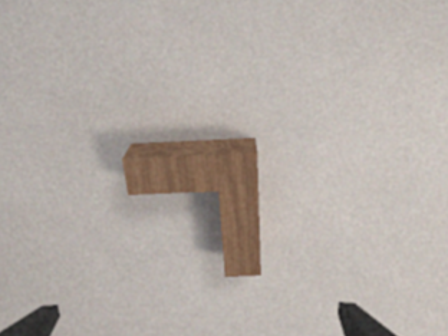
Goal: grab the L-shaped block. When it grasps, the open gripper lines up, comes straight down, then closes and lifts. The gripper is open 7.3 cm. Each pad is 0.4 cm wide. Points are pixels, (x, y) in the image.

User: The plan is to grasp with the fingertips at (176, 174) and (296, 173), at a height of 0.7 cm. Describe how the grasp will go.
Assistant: A finger hits the L-shaped block on the way in.
